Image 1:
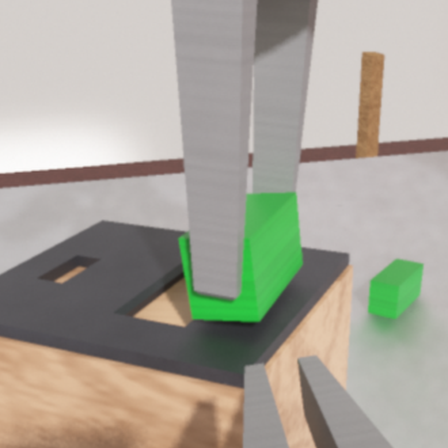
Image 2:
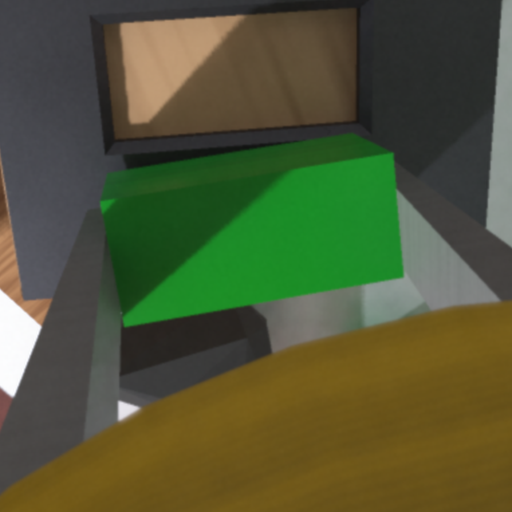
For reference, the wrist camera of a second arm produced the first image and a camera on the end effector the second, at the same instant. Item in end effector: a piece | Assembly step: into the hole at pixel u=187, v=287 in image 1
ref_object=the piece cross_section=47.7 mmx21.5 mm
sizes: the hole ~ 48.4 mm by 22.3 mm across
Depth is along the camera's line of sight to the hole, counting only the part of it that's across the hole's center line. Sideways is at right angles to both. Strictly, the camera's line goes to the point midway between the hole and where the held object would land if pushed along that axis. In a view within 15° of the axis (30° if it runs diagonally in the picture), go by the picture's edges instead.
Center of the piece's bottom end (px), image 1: [251, 289]
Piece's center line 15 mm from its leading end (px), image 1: [245, 245]
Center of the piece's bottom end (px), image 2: [238, 206]
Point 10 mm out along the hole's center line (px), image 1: [185, 260]
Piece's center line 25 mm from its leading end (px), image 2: [257, 240]
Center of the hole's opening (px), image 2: [237, 77]
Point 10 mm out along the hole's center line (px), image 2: [243, 86]
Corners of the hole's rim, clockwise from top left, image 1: [121, 311], [192, 259], [246, 267], [182, 322]
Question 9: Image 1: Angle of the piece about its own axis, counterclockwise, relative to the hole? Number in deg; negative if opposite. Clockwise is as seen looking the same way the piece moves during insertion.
5
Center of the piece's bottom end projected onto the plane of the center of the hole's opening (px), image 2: [236, 200]
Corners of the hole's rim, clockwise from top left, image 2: [101, 25], [363, 8], [362, 125], [114, 145]
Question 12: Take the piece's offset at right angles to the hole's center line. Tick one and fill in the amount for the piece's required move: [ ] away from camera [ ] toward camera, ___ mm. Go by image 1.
Away from camera, 12.3 mm
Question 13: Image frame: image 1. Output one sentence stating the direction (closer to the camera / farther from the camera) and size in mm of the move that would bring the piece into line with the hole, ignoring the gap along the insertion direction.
Move it 12.3 mm farther from the camera.
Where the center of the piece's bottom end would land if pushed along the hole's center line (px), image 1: [251, 300]
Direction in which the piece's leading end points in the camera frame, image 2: [-0.10, -0.24, 0.97]
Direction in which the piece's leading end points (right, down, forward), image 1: [0.11, 0.86, 0.50]
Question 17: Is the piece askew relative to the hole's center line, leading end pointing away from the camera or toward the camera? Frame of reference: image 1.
Toward
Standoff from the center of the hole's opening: 3.7 mm
